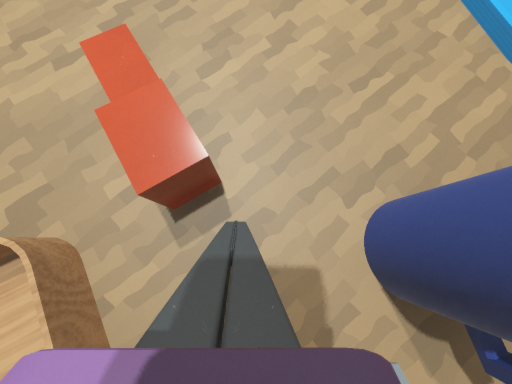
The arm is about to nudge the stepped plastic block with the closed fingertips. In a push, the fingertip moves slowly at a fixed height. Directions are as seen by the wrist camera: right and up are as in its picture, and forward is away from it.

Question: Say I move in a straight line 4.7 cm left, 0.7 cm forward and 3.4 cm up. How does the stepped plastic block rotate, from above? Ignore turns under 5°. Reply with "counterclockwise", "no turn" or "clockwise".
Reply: clockwise

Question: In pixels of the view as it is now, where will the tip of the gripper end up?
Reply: [167, 175]

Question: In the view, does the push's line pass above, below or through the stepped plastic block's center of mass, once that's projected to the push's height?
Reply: Below it

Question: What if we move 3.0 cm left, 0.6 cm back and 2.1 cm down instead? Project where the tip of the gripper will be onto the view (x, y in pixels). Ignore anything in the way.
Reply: [186, 263]

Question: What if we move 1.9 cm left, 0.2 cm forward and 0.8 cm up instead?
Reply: [207, 215]
